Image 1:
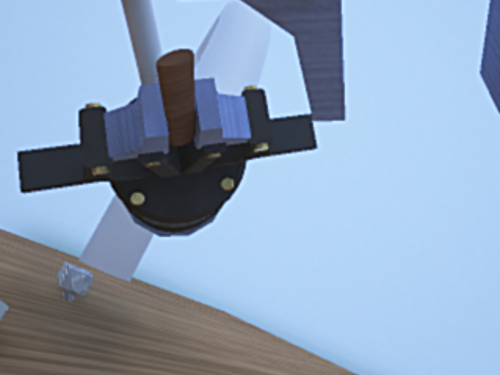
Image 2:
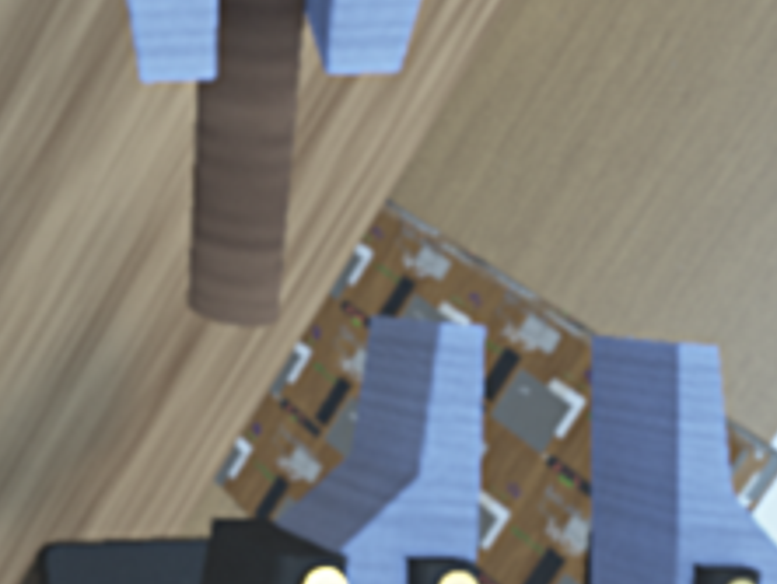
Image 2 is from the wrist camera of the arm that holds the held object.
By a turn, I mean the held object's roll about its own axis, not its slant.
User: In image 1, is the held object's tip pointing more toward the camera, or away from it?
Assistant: Toward
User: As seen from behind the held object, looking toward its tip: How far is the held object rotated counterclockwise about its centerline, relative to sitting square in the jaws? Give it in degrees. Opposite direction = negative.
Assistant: -17
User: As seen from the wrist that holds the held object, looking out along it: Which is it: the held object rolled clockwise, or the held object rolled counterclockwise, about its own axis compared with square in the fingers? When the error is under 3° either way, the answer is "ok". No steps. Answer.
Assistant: Clockwise
